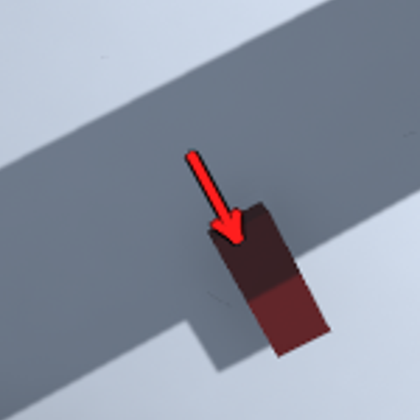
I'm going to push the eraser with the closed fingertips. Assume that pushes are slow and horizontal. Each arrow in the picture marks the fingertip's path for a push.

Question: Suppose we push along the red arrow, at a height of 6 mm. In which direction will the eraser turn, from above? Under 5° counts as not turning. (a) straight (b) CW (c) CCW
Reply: a
